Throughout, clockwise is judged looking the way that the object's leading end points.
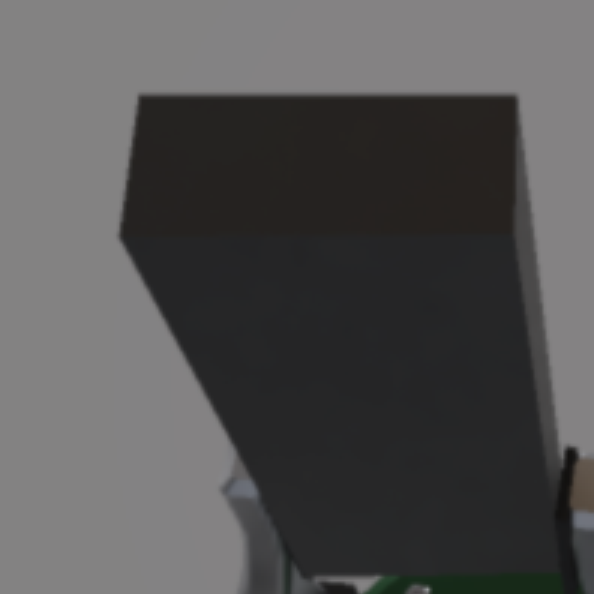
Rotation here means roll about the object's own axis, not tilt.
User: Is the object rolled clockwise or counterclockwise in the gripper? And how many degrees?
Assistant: Clockwise, 7°
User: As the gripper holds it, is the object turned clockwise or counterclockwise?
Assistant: Clockwise
